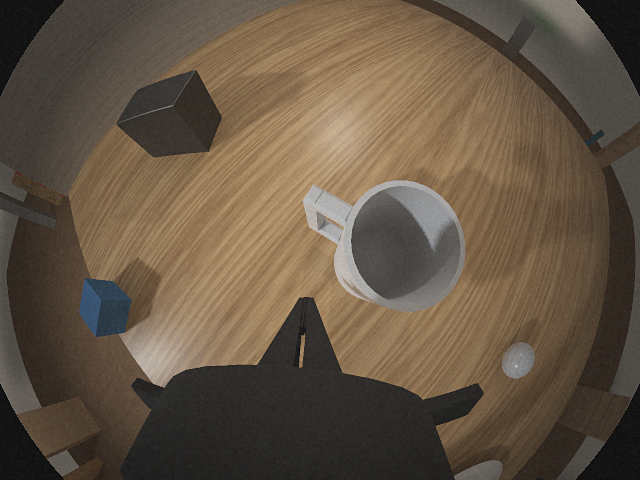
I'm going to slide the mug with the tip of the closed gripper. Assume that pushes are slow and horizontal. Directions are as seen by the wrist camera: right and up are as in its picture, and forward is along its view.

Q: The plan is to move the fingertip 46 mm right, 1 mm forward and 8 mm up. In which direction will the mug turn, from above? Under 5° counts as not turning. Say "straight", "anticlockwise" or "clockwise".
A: anticlockwise
